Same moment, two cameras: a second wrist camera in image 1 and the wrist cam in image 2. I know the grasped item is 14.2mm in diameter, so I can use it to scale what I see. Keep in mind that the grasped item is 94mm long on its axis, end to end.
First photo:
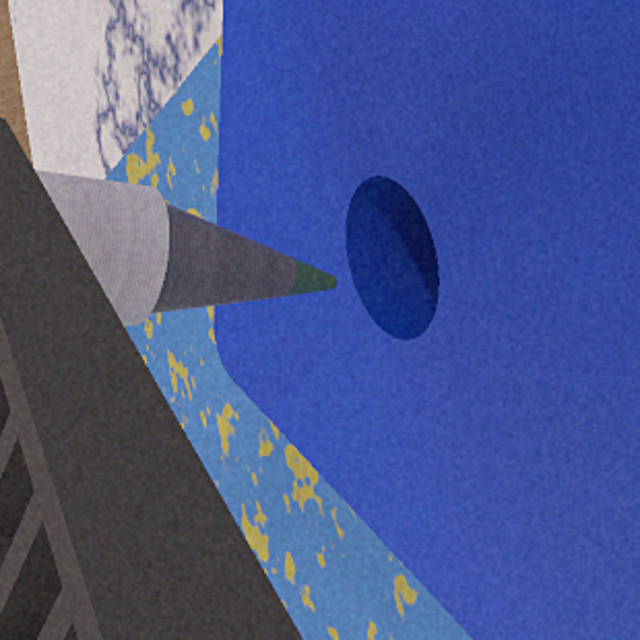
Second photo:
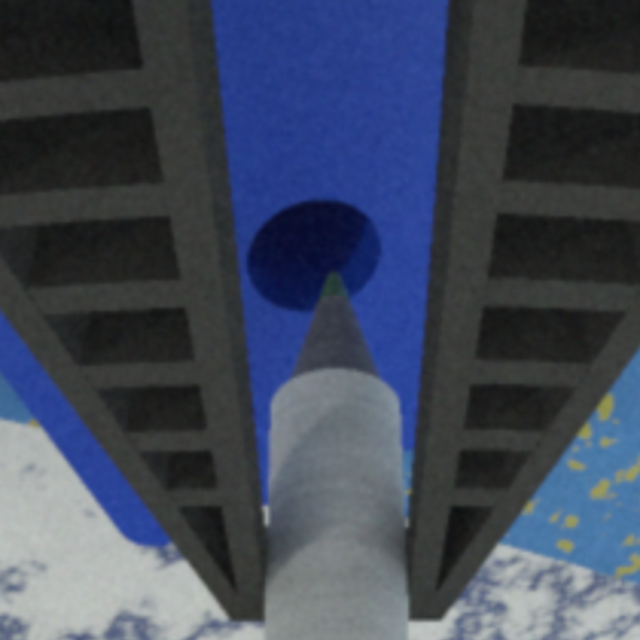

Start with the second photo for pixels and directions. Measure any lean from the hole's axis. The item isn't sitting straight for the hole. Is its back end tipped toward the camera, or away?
Away
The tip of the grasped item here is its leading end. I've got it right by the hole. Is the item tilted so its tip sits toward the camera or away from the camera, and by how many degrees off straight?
Tip toward the camera, 7°
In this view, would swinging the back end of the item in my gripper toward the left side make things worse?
Yes
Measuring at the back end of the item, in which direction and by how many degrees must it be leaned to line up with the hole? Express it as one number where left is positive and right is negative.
-15°
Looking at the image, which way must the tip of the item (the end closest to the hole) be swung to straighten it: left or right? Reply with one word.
left
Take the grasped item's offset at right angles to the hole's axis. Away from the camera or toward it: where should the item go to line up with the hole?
Away from it
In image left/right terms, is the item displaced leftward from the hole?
No
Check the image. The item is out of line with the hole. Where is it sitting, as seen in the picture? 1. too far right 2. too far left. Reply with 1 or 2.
1
